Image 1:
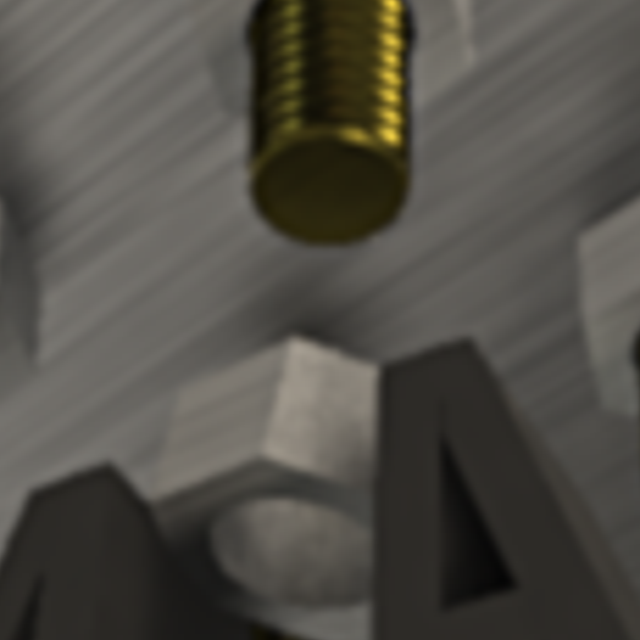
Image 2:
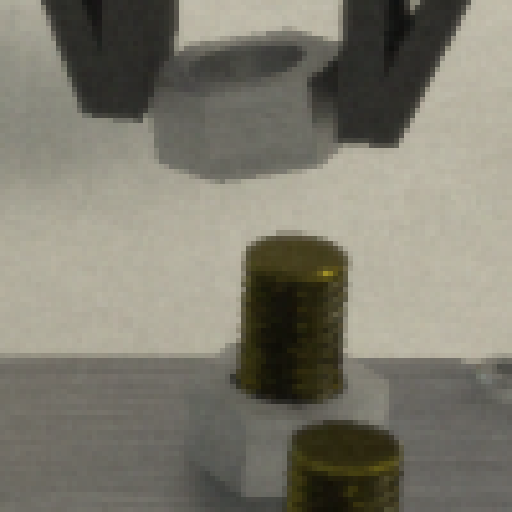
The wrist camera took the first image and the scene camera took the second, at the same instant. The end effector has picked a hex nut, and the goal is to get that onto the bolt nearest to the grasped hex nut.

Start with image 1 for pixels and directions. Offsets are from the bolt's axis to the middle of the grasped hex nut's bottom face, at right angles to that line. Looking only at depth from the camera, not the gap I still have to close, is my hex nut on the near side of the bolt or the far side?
It's on the far side.
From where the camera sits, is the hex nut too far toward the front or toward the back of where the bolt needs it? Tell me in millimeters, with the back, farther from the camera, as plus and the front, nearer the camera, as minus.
+5.4 mm
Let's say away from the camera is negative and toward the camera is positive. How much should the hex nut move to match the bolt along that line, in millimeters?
+5.4 mm
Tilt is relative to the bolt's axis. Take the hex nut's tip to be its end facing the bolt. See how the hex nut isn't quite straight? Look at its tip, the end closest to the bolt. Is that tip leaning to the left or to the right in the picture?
Right
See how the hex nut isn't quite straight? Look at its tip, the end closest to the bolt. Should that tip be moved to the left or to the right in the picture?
Left
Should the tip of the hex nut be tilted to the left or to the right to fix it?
The tip should be tilted to the left.
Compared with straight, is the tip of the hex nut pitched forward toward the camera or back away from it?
The tip is pitched forward toward the camera.
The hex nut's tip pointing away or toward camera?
toward
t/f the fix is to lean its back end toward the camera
true
